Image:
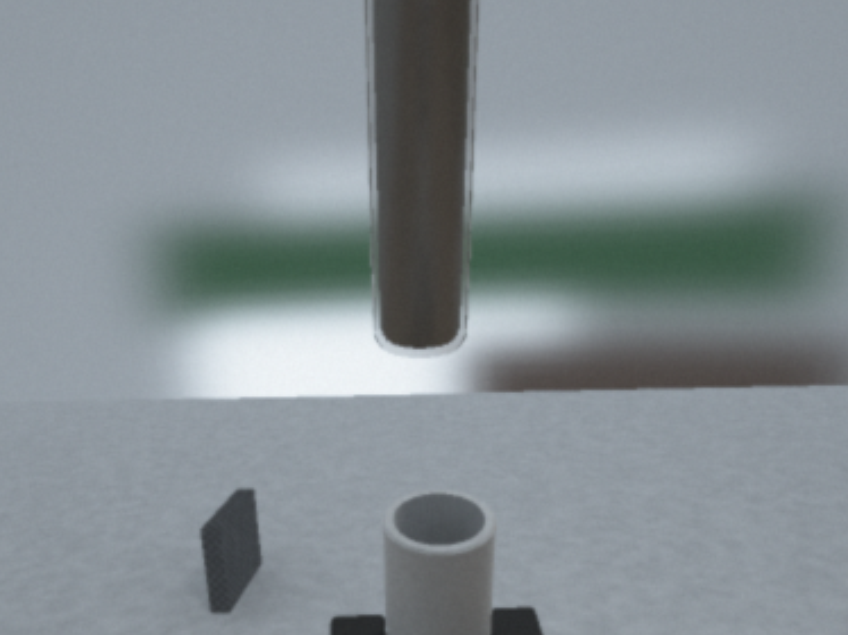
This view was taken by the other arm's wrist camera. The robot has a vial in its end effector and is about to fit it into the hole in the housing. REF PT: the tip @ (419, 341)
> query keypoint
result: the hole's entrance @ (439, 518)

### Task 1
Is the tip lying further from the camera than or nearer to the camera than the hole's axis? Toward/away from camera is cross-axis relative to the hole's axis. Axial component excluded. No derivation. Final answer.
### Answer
Nearer
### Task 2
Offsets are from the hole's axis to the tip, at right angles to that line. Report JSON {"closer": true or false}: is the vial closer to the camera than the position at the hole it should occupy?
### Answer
{"closer": true}
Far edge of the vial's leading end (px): (420, 326)
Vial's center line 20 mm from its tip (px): (420, 158)
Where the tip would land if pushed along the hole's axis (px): (421, 541)
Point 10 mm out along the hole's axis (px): (439, 456)
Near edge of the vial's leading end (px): (419, 358)
